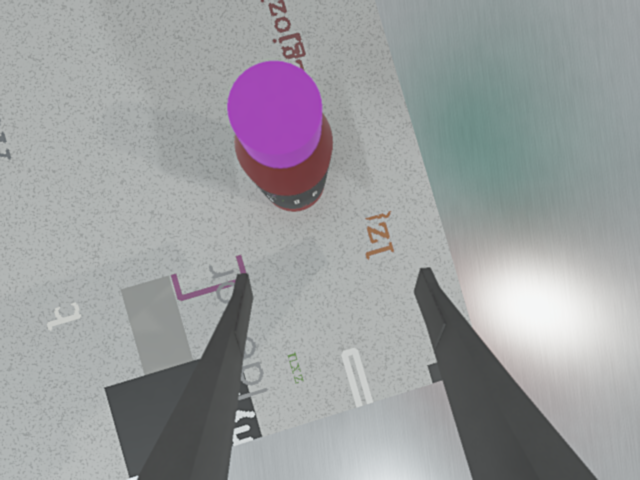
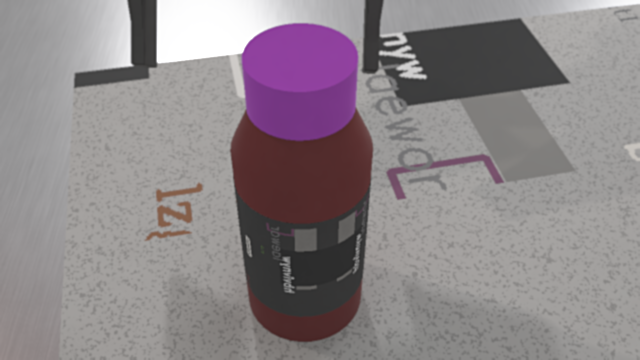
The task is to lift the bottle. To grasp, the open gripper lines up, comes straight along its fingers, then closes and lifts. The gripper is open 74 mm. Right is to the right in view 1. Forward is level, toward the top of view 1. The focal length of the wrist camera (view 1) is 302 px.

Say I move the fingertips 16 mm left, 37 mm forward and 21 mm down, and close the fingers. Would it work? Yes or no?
No

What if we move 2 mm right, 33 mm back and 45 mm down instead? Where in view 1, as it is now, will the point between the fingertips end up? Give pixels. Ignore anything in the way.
[331, 329]

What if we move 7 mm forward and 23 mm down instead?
[330, 264]

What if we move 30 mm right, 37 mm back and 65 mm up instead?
[484, 473]
